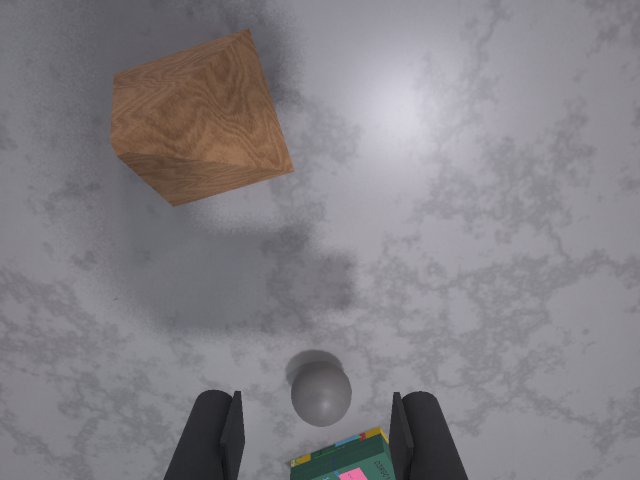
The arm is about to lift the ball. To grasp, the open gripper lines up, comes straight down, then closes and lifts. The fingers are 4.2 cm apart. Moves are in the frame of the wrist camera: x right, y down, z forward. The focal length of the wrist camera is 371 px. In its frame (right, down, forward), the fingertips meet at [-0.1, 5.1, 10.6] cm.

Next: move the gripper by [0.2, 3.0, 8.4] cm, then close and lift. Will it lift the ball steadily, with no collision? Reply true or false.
true

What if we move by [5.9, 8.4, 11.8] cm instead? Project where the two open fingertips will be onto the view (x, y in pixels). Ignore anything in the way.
[382, 463] and [451, 463]

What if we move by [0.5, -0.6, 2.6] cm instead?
[273, 364] and [391, 365]

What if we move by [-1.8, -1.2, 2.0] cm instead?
[204, 352] and [327, 353]

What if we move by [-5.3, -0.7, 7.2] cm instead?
[162, 331] and [250, 332]

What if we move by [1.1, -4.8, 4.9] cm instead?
[294, 246] and [394, 247]

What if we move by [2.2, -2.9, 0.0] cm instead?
[320, 313] and [467, 314]

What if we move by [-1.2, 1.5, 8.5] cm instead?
[253, 365] and [334, 366]
